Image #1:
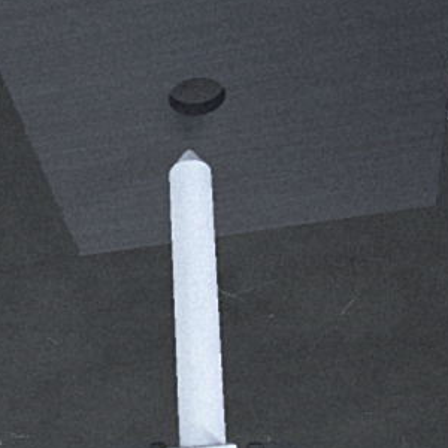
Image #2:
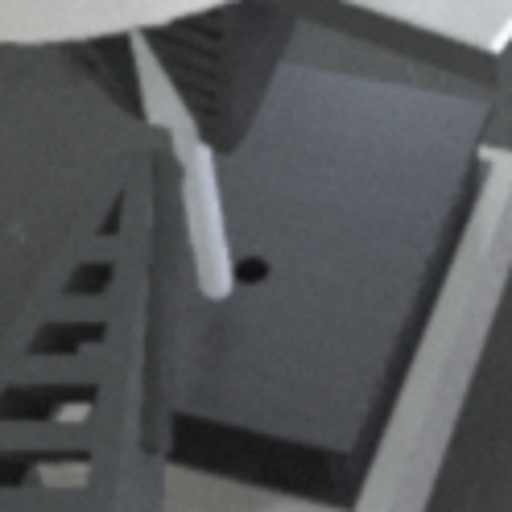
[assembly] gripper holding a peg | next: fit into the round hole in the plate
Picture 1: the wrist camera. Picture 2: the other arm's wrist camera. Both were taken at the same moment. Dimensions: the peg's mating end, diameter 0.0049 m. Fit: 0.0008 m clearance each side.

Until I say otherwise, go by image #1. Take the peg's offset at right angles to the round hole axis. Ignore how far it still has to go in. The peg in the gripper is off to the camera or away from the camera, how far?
Away from the camera, 8 mm.
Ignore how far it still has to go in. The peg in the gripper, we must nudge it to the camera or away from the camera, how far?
To the camera, 8 mm.
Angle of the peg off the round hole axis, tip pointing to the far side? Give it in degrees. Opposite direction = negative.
1
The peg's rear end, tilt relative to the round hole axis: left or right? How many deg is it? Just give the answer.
left, 1°
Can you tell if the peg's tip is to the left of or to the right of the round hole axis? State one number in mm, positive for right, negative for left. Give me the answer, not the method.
-1
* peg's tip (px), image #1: (189, 152)
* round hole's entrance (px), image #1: (197, 97)
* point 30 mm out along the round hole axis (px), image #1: (212, 334)
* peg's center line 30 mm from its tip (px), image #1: (199, 377)
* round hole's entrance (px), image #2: (251, 270)
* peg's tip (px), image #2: (219, 298)
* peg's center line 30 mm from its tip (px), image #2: (194, 162)
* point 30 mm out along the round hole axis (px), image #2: (230, 139)
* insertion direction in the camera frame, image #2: [0.00, 0.70, 0.71]
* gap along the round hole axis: 1 mm
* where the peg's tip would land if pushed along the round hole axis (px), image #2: (220, 303)
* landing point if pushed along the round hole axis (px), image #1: (188, 144)
